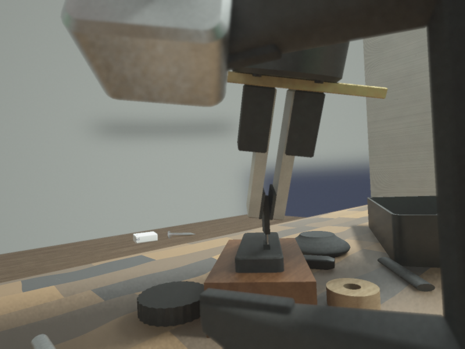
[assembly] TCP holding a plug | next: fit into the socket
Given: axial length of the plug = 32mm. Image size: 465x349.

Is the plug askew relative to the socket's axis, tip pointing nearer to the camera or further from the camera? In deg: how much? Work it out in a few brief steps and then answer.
If it were straight, the plug would be seen about 78° from end-on
It's seen about 78° from end-on
Its upper end leans 78 - 78 = 0°
=> 0°
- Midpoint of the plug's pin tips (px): (266, 242)
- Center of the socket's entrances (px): (266, 242)
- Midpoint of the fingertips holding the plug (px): (264, 213)
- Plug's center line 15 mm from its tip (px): (265, 220)
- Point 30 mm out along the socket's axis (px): (264, 198)
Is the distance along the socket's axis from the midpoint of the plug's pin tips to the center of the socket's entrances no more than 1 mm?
Yes
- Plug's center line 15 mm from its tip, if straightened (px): (265, 220)
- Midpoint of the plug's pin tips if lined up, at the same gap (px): (266, 242)
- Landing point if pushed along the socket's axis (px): (266, 242)
